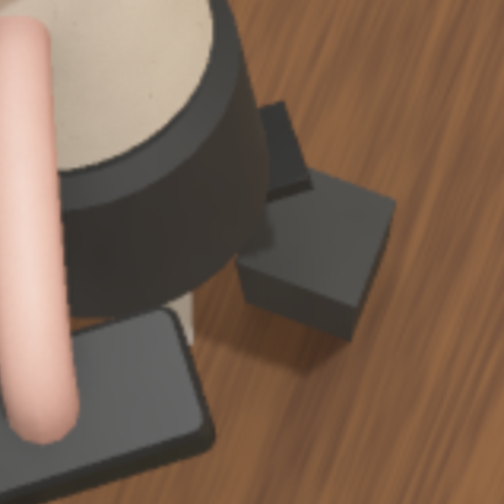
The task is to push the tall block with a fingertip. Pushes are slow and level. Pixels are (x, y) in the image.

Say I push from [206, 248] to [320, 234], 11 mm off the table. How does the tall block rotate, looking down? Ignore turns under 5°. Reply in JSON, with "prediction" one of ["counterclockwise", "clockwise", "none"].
{"prediction": "clockwise"}
